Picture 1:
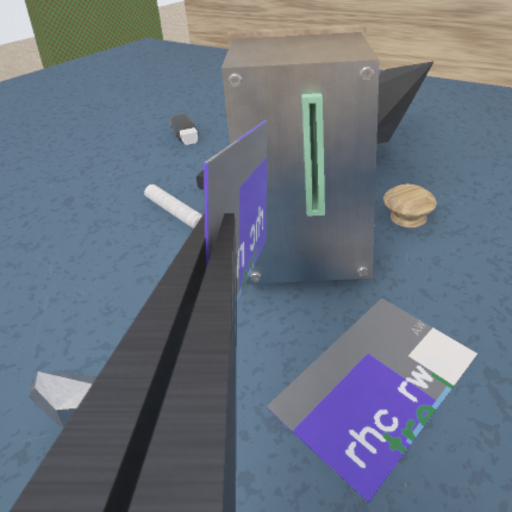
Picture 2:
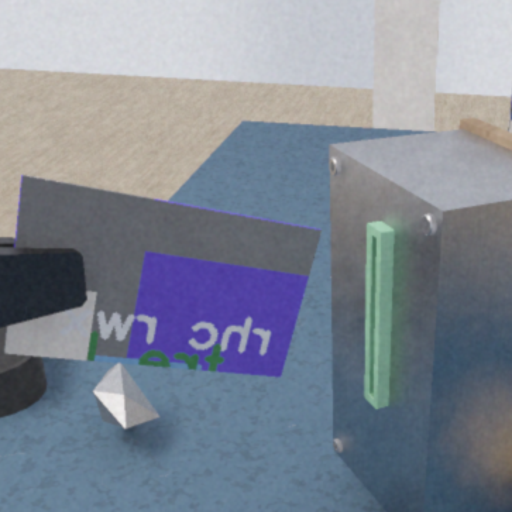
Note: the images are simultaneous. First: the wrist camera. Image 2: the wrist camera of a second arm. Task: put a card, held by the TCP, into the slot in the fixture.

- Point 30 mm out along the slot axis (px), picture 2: (284, 341)
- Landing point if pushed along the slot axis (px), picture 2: (340, 298)
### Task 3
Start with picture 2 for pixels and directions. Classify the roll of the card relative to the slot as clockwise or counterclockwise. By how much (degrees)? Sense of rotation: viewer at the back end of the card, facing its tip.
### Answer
Clockwise, 3°
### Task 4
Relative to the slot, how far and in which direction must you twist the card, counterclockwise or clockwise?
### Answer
Twist it 3° counterclockwise.
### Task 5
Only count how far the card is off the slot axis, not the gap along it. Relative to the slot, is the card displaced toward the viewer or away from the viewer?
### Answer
Away from the viewer
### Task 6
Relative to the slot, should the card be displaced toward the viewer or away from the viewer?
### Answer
Toward the viewer
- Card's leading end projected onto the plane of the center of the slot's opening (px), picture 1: (266, 165)
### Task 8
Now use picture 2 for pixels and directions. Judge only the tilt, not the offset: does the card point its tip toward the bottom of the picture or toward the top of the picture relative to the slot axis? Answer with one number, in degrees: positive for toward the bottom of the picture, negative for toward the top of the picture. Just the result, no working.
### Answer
18
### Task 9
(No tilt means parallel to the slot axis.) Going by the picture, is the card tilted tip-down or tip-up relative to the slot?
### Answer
tip-down
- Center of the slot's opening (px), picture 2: (372, 321)
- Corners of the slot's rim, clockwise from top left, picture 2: (371, 235), (376, 238), (373, 398), (368, 393)
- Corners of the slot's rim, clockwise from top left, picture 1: (309, 103), (315, 103), (318, 210), (312, 210)
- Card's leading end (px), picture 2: (300, 306)
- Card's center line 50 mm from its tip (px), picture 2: (144, 285)
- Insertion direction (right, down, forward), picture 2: [0.86, -0.25, 0.44]
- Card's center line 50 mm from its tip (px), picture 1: (238, 218)
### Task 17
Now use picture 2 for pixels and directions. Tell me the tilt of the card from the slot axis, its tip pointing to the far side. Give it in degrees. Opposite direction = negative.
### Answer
1
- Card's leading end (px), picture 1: (265, 181)
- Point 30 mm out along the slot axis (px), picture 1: (318, 194)
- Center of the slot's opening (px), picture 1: (314, 160)
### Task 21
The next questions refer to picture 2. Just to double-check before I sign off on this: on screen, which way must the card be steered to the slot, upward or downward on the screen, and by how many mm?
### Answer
Downward, 9.5 mm
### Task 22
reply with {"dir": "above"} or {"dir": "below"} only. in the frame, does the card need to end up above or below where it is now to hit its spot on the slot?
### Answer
{"dir": "below"}
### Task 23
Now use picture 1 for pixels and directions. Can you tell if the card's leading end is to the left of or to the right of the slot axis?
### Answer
Left
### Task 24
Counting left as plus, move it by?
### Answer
-22.3 mm
